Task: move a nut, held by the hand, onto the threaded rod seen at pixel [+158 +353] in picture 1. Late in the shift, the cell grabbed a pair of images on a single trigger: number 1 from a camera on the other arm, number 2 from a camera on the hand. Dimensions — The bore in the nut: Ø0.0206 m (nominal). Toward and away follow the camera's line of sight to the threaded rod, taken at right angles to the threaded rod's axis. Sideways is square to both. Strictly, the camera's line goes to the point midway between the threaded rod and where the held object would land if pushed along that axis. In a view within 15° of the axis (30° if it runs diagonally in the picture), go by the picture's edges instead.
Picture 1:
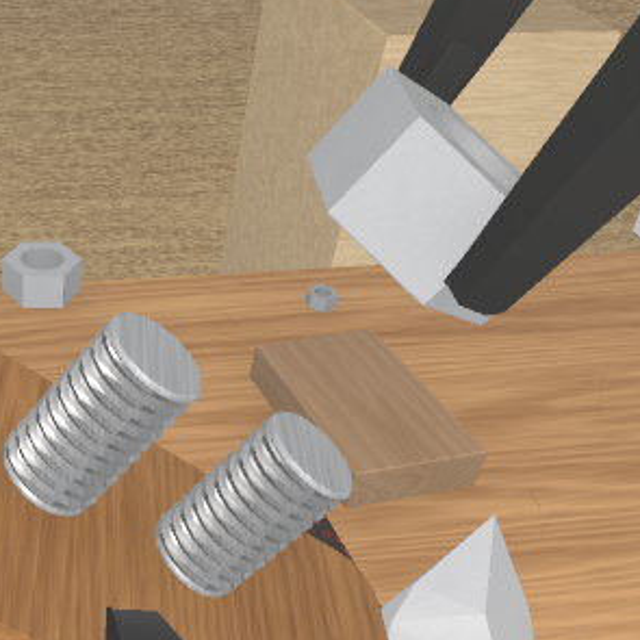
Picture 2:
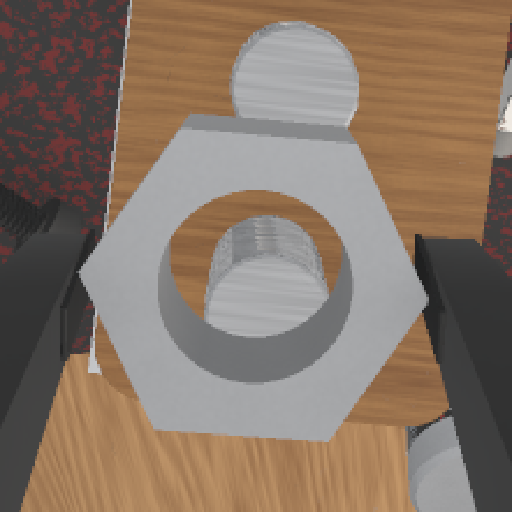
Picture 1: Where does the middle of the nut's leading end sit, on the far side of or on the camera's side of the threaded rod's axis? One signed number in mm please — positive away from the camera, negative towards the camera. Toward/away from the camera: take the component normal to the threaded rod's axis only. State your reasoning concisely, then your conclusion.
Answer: Picture 1: leading end at x=392, y=241, threaded rod at x=158, y=353
Picture 2: leading end at x=256, y=252, threaded rod at x=267, y=317
Let g be the gap along the axis, d the offset away from picture 1's camera, and s the offset to the right in picture 1
s ≈ 13.8 mm
In picture 1 it looks 36.4 mm out along the axis: 0.91 g + 0.42 d - 0.02 s = 36.4
In picture 2 it looks -1.2 mm across the axis (right is positive): -0.83 d + 0.56 s = -1.2
Solving: g = 35.3 mm, d = 10.8 mm
So: +10.8
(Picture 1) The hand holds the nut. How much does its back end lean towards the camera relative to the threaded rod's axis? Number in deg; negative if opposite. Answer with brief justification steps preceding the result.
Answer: Leading end at x=392, y=241
10 mm back along its center line: x=443, y=191
If it were straight, that would be at x=443, y=191
The difference has a component of 0.0 px towards the camera
At about 1.16 px/mm, that's 0.0 / 1.16 = 0.0 mm
Its back end leans asin(0.0 / 10) = 0° that way
So: 0
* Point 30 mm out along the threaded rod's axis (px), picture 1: x=286, y=216
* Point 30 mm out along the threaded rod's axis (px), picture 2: x=269, y=382
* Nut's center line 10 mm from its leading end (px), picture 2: x=255, y=271
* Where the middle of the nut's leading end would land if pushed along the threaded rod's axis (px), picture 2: x=257, y=202
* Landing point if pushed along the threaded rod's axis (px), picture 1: x=237, y=391
